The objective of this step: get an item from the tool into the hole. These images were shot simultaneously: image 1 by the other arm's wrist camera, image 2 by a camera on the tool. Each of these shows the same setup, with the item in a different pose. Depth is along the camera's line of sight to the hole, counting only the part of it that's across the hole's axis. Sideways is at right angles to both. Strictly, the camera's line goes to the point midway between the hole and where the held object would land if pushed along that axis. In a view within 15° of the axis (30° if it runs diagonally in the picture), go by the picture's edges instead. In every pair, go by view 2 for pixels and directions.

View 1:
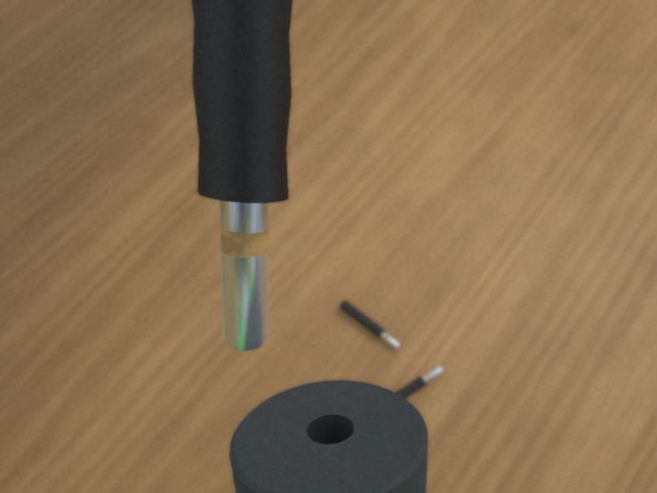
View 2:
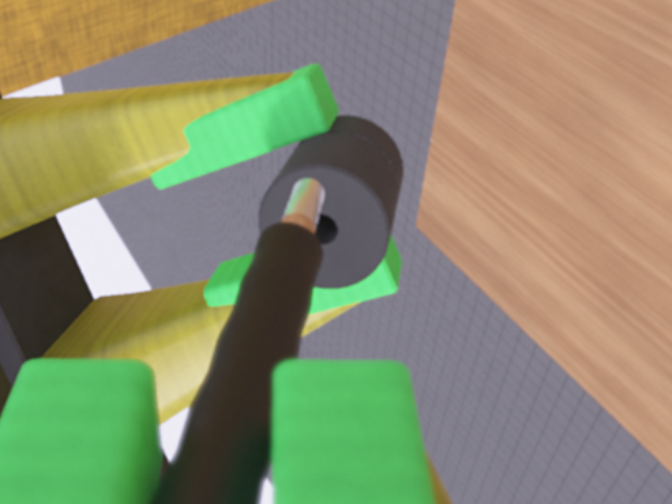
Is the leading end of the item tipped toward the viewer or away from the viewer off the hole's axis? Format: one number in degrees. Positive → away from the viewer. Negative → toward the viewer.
-5
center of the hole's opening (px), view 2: x=321, y=229
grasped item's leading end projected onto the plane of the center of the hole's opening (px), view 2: x=320, y=169

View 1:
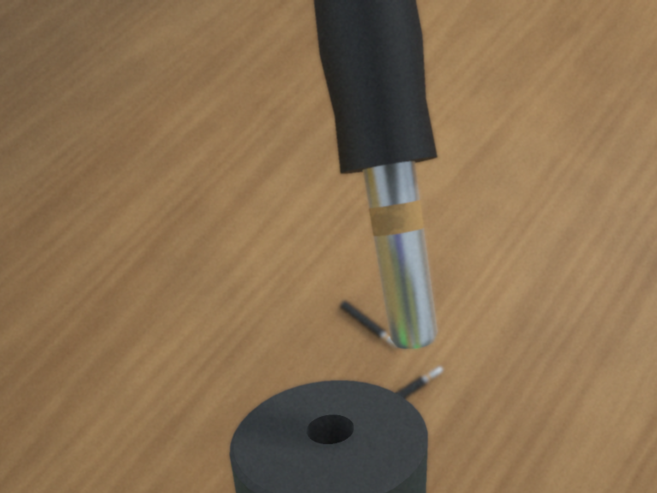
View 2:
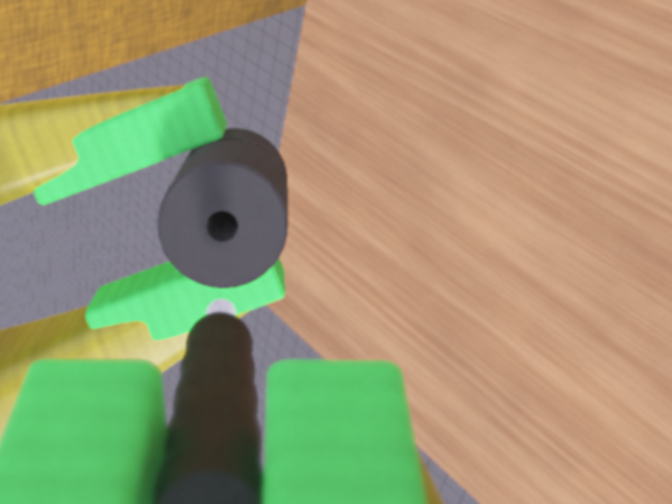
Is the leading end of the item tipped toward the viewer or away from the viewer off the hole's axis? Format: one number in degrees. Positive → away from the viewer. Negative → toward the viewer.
12
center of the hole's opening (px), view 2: x=222, y=226
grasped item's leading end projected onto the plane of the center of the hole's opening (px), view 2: x=227, y=281

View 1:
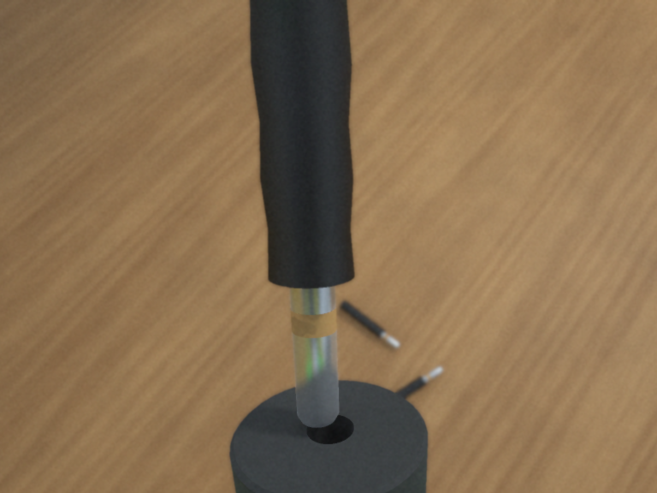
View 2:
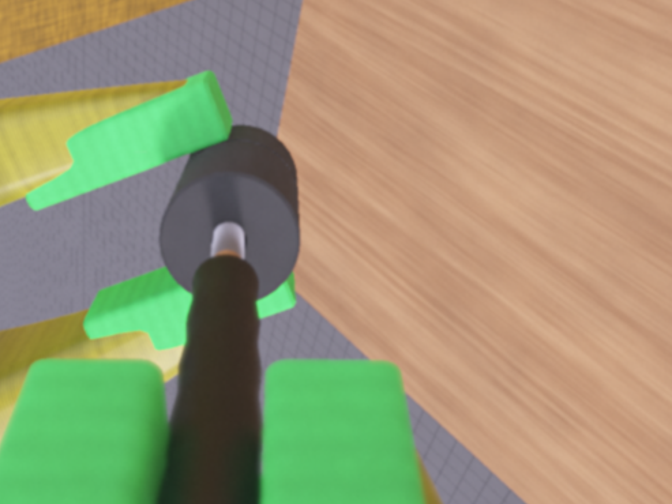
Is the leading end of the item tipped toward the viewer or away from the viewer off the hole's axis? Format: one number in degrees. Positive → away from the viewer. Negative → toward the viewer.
1
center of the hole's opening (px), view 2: x=229, y=241
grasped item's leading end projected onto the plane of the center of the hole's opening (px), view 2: x=229, y=232
